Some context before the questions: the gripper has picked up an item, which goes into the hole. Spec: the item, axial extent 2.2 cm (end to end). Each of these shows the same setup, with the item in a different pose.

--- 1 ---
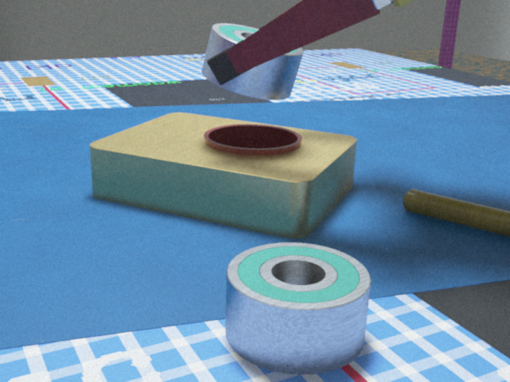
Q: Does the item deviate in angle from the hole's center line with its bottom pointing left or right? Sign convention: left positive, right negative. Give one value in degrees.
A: 13
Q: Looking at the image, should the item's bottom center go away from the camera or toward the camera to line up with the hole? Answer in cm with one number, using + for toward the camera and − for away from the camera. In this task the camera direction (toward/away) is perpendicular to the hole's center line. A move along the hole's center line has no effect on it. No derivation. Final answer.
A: -0.45
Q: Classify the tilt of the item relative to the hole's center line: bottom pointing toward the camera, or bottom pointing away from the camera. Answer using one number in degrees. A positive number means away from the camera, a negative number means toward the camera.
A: 6
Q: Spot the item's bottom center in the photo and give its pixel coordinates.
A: [246, 81]
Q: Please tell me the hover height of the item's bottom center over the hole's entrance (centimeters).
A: 2.87 cm

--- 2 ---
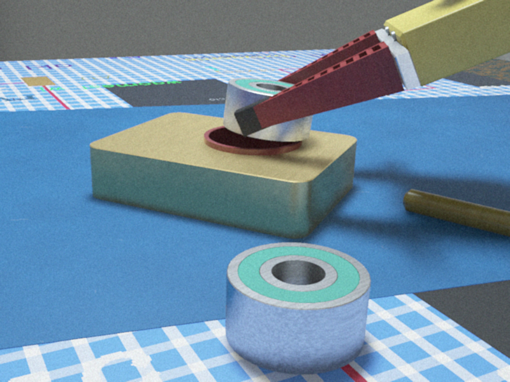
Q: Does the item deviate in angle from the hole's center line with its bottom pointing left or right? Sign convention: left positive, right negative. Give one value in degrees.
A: 6
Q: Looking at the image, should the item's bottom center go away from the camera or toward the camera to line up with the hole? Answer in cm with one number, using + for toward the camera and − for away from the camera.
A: 0.55
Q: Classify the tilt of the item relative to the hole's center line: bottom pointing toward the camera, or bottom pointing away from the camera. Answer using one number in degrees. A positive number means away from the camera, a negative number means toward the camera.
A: -1
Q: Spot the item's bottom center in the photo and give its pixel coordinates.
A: [266, 128]
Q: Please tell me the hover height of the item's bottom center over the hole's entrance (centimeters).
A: 0.26 cm

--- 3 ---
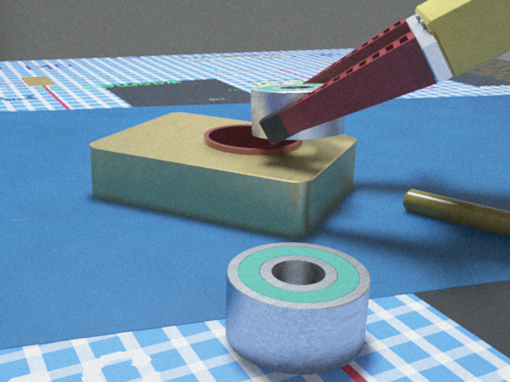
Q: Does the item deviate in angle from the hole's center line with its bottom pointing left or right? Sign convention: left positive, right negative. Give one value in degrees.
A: -4
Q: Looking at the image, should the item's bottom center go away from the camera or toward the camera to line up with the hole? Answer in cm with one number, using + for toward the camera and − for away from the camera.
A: -1.07
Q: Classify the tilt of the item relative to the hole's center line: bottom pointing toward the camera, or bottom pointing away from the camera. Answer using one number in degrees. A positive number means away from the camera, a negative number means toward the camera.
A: -6
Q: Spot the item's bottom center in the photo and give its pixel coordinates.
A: [297, 132]
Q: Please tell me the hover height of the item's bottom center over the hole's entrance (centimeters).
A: 0.57 cm

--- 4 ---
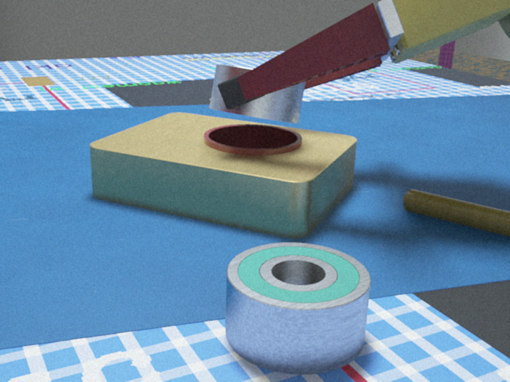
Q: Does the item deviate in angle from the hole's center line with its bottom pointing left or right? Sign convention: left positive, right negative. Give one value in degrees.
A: 8
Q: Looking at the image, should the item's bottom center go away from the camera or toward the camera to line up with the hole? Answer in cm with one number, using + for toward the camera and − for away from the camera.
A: -0.23
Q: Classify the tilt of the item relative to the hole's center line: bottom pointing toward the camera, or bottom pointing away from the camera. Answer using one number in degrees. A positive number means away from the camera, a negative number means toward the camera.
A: -11
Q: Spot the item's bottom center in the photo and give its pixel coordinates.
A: [253, 115]
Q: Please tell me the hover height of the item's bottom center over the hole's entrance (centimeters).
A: 1.13 cm

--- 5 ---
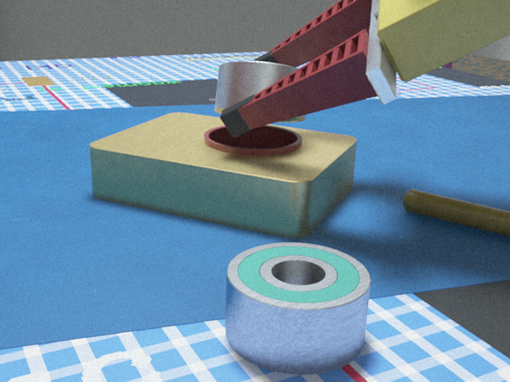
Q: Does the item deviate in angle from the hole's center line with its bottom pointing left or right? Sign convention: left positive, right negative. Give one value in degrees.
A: 4
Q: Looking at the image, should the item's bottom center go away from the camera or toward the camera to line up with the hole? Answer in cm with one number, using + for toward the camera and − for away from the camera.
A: -0.62
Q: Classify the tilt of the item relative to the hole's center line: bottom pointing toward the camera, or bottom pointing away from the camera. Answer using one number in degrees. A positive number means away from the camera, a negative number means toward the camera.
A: -20
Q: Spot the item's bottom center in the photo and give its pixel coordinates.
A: [259, 115]
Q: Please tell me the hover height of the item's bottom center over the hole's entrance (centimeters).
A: 1.25 cm

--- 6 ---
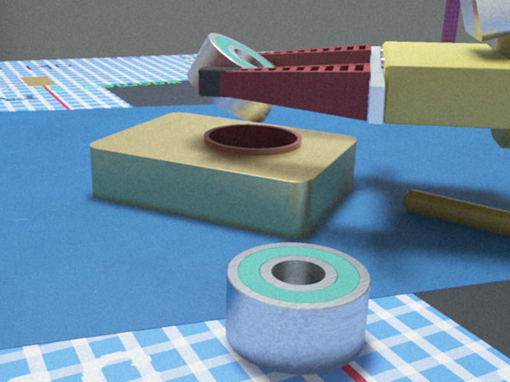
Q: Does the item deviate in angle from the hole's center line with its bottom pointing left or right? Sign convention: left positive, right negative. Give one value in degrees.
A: 29
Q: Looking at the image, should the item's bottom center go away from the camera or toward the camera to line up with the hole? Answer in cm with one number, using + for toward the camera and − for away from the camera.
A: -0.12
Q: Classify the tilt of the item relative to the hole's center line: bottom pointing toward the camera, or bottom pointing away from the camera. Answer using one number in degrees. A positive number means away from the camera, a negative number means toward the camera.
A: 6
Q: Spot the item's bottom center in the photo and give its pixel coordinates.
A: [226, 96]
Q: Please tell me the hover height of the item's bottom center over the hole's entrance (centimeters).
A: 2.07 cm

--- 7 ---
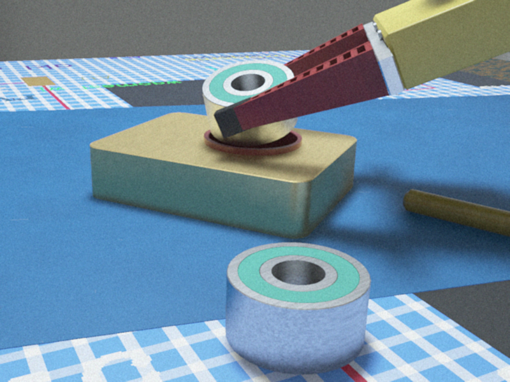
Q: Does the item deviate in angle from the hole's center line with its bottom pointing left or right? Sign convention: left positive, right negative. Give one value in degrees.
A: -9
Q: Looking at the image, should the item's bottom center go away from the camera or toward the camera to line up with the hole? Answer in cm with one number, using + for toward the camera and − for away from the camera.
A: 0.01
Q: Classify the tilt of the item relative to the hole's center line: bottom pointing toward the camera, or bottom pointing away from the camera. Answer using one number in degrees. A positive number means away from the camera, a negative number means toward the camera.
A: 19
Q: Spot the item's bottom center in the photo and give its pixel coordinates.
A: [253, 120]
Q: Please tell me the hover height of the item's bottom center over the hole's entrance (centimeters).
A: 0.84 cm

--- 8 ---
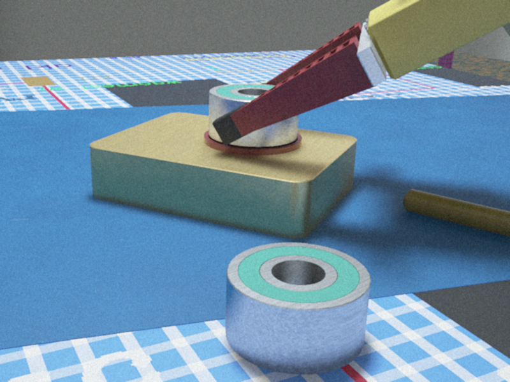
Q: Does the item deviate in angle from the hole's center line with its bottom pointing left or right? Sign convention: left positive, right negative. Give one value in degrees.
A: 0
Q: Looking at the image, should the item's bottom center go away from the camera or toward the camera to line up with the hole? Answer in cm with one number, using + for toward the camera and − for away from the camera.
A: 0.00
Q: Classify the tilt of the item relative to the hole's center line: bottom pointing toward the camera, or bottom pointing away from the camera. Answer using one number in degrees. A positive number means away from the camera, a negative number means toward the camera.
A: 0
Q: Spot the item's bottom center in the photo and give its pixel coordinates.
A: [253, 134]
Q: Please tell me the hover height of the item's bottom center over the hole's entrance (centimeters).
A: 0.08 cm
